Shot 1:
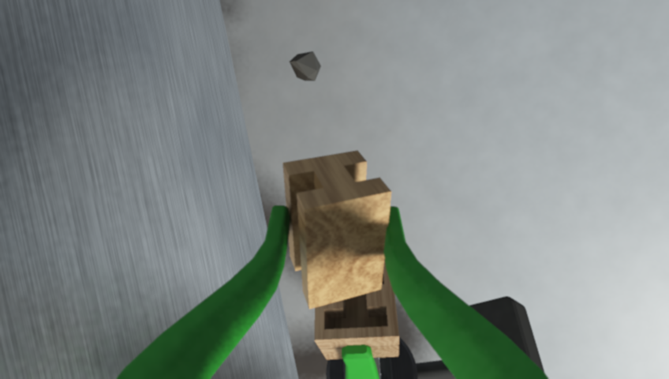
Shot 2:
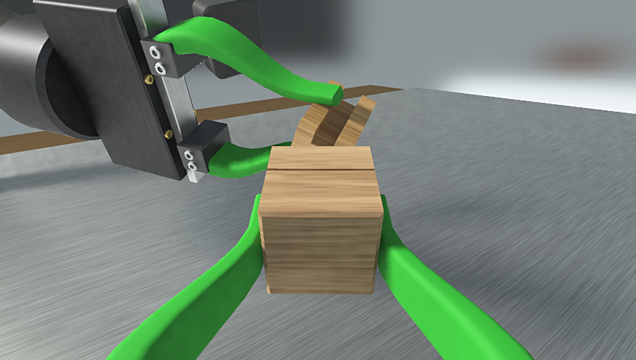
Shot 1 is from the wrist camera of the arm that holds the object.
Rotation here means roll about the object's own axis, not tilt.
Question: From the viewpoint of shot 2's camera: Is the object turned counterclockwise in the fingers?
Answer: No
